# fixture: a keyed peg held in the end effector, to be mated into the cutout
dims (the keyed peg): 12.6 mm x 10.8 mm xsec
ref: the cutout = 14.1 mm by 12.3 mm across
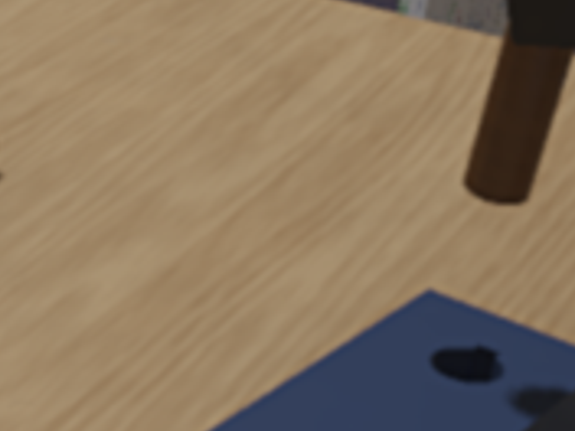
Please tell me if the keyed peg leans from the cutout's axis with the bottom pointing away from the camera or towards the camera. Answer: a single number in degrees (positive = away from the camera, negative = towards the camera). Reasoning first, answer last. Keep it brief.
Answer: If it were straight, the keyed peg would be seen about 67° from end-on
It's seen about 65° from end-on
Its tail end leans 67 - 65 = 2° towards the camera, so its bottom points away from the camera
Answer: 2
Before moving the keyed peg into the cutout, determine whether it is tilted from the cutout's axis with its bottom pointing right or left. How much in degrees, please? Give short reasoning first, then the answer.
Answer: Bottom at [495, 189]
20 mm back along its center line: [531, 69]
If it were straight, that would be at [521, 64]
The difference has a component of 11.1 px right
At about 6.83 px/mm, that's 11.1 / 6.83 = 1.6 mm
Its tail end leans asin(1.6 / 20) = 5° that way, so its bottom points left
Answer: Left, 5 deg
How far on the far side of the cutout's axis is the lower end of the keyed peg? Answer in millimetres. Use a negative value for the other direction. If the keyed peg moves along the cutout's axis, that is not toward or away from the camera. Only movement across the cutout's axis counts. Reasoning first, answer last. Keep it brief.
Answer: Bottom at [495, 189], cutout at [467, 365]
Gap along the axis ≈ 31.1 mm
Pushed straight in, it lands at [459, 366]
Its miss has a component of 2.4 px towards the camera
Scale that way ≈ 2.86 px/mm
Offset = 2.4 / 2.86 = 0.8 mm
Answer: -0.8
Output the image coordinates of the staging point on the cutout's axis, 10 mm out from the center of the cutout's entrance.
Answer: [478, 310]
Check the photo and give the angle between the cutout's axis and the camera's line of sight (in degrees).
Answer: 62 deg
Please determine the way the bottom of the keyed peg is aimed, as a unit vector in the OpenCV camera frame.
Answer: [-0.15, 0.77, 0.62]
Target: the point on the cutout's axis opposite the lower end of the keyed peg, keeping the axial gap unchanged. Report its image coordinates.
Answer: [503, 189]
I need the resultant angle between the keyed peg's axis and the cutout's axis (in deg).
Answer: 5 deg
